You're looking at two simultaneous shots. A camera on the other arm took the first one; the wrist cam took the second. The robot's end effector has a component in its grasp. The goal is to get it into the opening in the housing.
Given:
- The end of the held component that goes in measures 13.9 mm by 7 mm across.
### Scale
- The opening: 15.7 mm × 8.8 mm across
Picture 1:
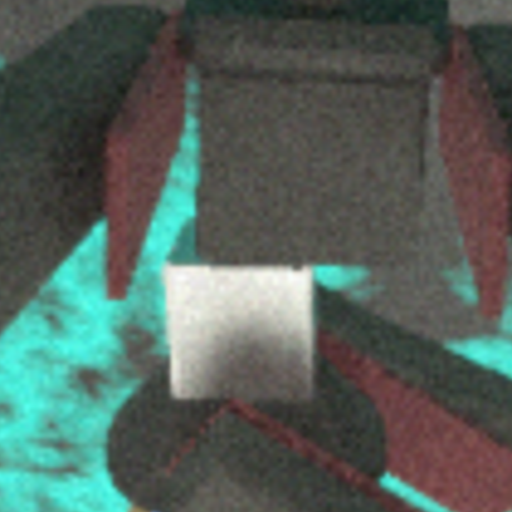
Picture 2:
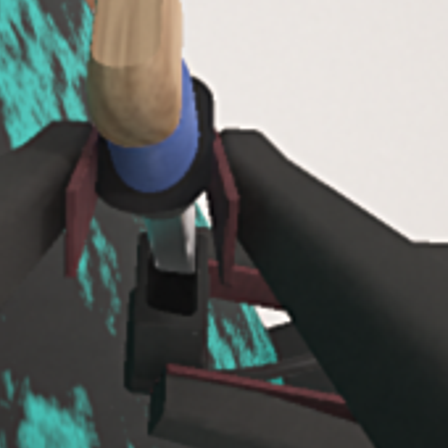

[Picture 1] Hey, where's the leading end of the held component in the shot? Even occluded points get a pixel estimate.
(240, 242)

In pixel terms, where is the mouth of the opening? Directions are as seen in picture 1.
(308, 227)

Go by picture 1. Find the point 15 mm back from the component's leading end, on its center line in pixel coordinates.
(244, 354)

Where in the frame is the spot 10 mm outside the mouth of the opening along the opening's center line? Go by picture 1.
(304, 316)

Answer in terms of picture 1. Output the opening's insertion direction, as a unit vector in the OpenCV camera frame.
[0.04, -0.89, -0.45]

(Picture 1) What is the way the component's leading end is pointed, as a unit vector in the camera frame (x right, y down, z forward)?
[0.02, -0.81, -0.59]

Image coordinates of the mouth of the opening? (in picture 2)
(172, 277)

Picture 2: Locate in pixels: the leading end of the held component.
(176, 243)

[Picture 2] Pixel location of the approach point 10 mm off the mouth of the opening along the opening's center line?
(175, 243)

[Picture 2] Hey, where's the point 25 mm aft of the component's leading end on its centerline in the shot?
(157, 151)

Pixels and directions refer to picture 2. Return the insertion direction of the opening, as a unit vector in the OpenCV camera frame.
[-0.04, 0.67, 0.74]

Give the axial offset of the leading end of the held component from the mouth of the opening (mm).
1.7

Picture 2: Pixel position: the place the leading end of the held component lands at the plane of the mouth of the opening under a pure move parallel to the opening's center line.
(175, 248)

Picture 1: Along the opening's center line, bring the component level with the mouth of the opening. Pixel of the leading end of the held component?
(241, 227)

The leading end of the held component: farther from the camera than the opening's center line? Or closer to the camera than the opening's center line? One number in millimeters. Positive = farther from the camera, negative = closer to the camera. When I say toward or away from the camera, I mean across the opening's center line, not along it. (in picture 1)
-0.2

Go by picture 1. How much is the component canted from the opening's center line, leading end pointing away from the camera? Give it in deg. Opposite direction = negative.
-9.7

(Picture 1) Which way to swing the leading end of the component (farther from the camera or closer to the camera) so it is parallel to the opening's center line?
farther

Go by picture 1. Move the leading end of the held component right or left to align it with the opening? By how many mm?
6.2 mm right
